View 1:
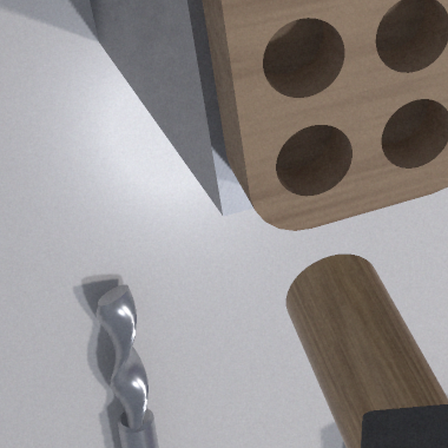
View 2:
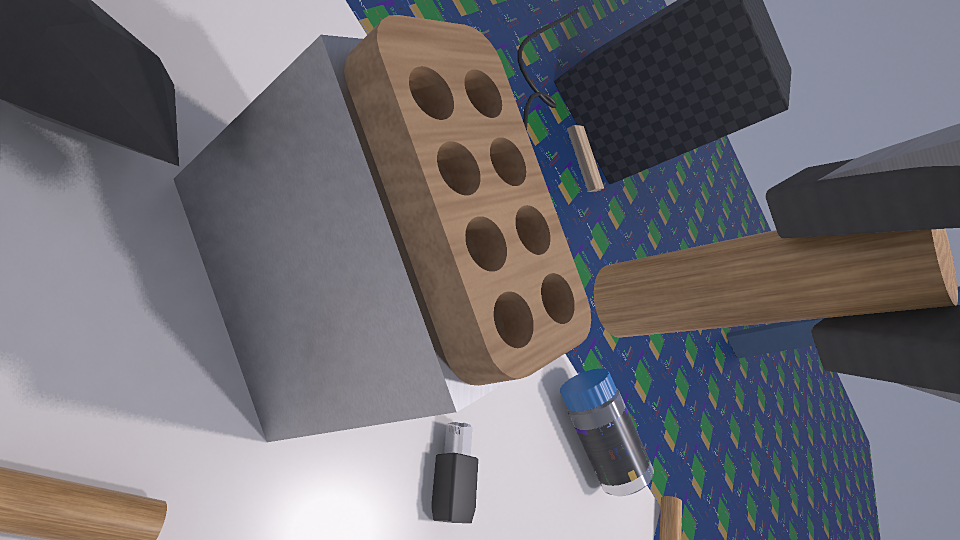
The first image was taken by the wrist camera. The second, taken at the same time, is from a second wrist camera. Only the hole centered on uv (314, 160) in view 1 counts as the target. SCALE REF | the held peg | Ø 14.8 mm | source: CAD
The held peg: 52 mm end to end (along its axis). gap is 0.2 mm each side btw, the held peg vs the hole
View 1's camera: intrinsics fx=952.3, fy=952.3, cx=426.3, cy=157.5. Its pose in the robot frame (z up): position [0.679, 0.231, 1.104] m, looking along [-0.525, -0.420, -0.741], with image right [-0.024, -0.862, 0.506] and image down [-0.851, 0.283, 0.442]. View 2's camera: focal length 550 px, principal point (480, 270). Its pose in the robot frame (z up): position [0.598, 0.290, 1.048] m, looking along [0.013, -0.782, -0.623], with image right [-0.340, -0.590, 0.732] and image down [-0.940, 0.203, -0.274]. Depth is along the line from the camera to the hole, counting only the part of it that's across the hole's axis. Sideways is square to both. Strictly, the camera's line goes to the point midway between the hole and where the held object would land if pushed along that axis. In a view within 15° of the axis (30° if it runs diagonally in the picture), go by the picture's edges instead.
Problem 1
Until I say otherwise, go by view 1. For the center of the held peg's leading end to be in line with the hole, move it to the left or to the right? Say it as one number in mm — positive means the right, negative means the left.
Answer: +9.8
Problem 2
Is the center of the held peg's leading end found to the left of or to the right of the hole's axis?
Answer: Left
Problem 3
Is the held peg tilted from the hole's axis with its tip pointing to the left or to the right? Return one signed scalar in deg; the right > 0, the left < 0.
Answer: +4
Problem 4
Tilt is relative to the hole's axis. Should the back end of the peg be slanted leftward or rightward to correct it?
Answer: It should be slanted rightward.
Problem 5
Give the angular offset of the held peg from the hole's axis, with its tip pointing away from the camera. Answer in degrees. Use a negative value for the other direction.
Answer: -3
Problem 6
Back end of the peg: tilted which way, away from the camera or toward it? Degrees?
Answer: Away from the camera, 3°
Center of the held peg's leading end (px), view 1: (332, 292)
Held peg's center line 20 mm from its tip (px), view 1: (378, 385)
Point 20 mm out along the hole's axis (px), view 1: (354, 215)
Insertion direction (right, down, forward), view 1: [-0.43, -0.46, 0.77]
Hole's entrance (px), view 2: (514, 319)
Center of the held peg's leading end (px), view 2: (615, 300)
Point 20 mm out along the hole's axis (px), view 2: (575, 303)
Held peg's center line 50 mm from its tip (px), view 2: (926, 253)
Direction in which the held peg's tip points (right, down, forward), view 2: [-0.68, 0.17, 0.72]
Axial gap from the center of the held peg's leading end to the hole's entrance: 37.0 mm
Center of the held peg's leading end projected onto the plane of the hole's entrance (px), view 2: (489, 333)
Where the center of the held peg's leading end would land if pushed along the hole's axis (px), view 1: (261, 176)
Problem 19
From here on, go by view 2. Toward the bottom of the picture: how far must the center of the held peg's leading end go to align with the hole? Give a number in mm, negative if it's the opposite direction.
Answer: -1.7
